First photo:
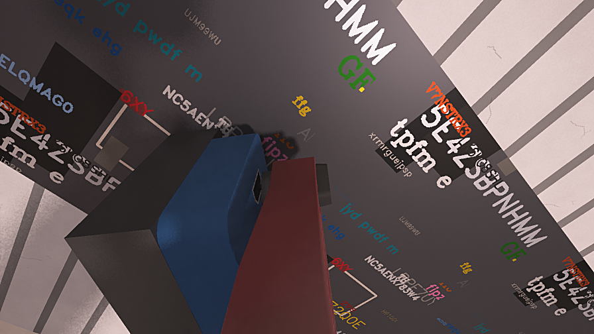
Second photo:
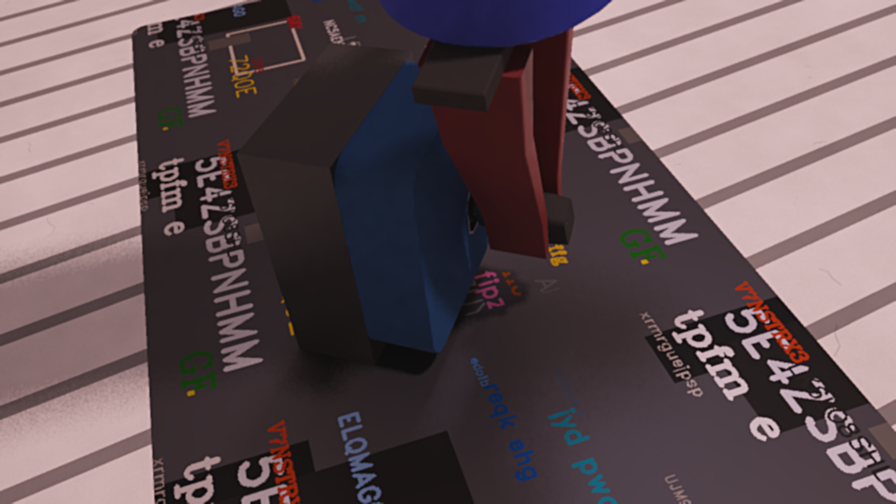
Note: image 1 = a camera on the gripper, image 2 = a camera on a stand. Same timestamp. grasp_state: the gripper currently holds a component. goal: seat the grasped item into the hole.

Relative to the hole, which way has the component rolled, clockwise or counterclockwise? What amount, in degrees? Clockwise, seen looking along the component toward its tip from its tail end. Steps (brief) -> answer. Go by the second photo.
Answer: Across its tip, its midline runs from (475, 218) to (481, 197)
Matched to the hole, that would run from (475, 215) to (482, 200)
So it's rolled about 24° counterclockwise
Final answer: 24 degrees counterclockwise
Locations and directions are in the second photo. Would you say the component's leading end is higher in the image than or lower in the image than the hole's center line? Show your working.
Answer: Tip at (478, 207), hole at (472, 210)
Gap along the axis ≈ 2.9 mm
Pushed straight in, it lands at (471, 206)
Its miss has a component of 3.2 px up in the image
Scale that way ≈ 2.7 px/mm
Offset = 3.2 / 2.7 = 1.2 mm
Final answer: higher
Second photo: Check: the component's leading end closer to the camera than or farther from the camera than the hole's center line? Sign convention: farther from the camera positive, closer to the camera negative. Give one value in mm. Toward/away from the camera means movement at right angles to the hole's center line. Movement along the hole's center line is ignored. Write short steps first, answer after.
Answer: The second photo: tip at (478, 207), hole at (472, 210)
The first photo: tip at (263, 191), hole at (257, 187)
Let g be the gap along the axis, d the offset away from the second photo's camera, and s the offset downward in the second photo
s ≈ -1.2 mm
In the second photo it looks 2.1 mm out along the axis: 0.96 g + 0.27 d = 2.1
In the first photo it looks 2.2 mm across the axis (down is positive): -0.98 d + 0.19 s = 2.2
Solving: g = 2.9 mm, d = -2.5 mm
Final answer: -2.5
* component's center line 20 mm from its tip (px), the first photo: (301, 186)
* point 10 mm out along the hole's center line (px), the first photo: (276, 185)
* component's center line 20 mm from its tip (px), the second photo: (531, 216)
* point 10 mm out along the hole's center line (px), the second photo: (498, 214)
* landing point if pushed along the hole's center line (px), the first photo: (257, 191)
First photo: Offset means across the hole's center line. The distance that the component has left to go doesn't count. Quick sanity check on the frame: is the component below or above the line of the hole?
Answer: Below
